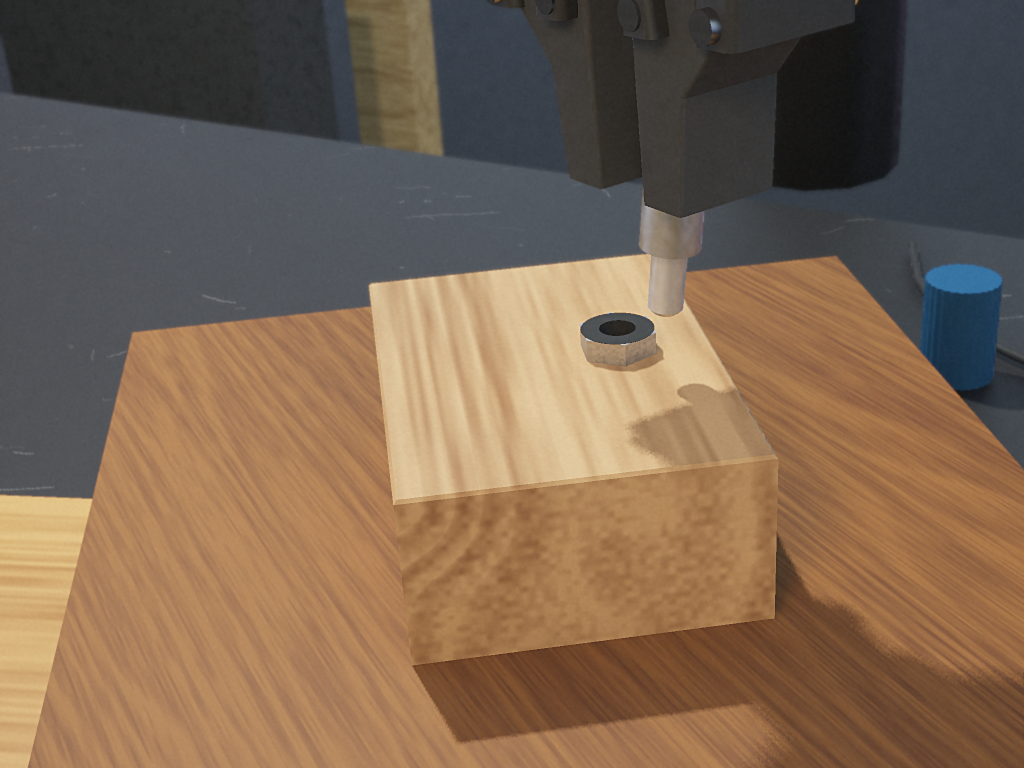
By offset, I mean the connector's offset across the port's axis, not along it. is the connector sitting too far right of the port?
yes
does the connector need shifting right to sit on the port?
no
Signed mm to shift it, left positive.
7.5 mm
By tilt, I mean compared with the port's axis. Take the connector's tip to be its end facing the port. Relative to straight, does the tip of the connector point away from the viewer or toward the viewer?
away
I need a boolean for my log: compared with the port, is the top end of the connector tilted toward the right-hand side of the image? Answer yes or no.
yes
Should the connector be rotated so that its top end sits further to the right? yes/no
no
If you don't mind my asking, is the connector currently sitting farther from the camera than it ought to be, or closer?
closer
